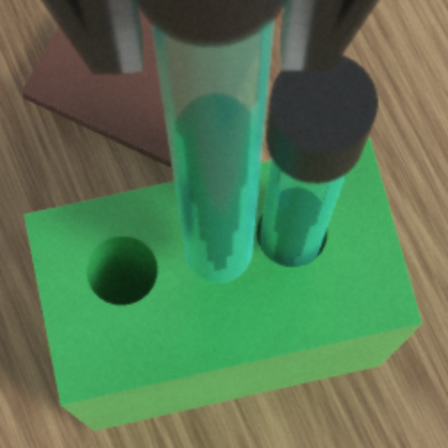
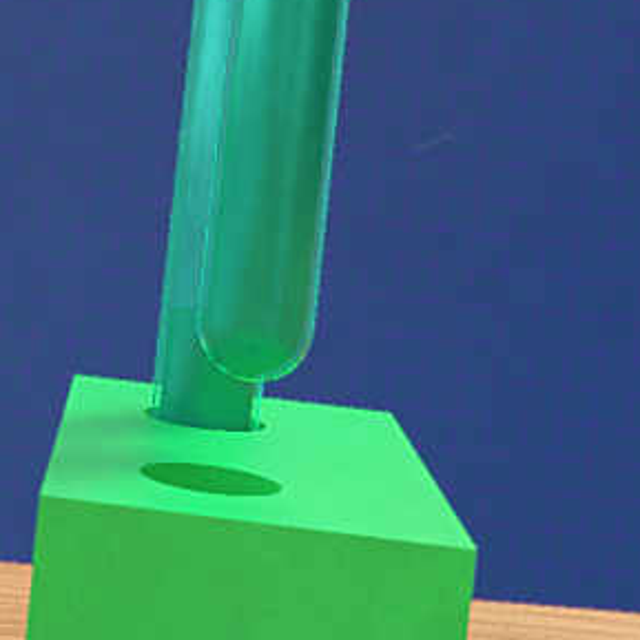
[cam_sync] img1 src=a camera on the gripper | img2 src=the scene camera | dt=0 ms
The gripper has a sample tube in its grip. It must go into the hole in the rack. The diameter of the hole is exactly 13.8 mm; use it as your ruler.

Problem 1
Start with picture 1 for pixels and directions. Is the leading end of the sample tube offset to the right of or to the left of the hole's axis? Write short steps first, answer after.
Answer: Tip at (218, 258), hole at (122, 270)
Gap along the axis ≈ 7.1 mm
Pushed straight in, it lands at (219, 268)
Its miss has a component of 96.8 px to the right
Scale that way ≈ 5.2 px/mm
Offset = 96.8 / 5.2 = 18.6 mm
Answer: Right

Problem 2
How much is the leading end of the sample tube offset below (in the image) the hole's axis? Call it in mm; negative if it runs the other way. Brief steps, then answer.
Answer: Tip at (218, 258), hole at (122, 270)
Gap along the axis ≈ 7.1 mm
Pushed straight in, it lands at (219, 268)
Its miss has a component of 2.1 px toward the top of the picture
Scale that way ≈ 5.06 px/mm
Offset = 2.1 / 5.06 = 0.4 mm
Answer: -0.4
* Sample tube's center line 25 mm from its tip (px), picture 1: (217, 217)
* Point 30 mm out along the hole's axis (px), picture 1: (104, 224)
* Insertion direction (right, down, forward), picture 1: [0.02, 0.22, 0.97]
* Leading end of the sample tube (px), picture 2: (249, 379)
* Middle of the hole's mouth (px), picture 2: (210, 479)
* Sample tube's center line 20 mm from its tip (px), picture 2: (269, 188)
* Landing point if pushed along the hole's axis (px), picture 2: (242, 448)

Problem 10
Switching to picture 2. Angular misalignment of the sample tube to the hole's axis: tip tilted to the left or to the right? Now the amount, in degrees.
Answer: 0°
